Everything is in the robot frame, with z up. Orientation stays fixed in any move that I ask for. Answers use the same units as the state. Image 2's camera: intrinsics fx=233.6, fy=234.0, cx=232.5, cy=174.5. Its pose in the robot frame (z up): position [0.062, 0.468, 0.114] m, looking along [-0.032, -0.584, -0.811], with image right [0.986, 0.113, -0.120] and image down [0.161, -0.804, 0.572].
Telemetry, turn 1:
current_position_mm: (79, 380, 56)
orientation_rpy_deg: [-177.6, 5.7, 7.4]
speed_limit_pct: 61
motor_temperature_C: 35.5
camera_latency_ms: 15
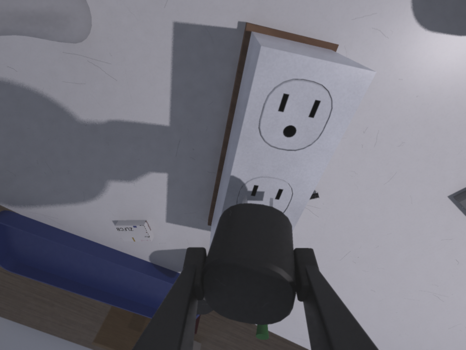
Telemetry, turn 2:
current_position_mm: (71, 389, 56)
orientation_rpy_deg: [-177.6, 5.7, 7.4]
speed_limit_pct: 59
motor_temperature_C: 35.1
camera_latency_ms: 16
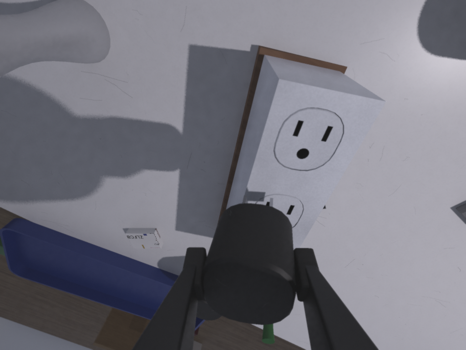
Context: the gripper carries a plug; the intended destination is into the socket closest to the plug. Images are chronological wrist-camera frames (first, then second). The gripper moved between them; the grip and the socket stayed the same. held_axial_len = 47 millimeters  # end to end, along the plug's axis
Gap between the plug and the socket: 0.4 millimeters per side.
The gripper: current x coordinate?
71 mm

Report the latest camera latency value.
16 ms

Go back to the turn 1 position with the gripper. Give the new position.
(79, 380, 56)

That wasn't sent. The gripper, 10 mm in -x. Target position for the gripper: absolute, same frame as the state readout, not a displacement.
(61, 389, 56)
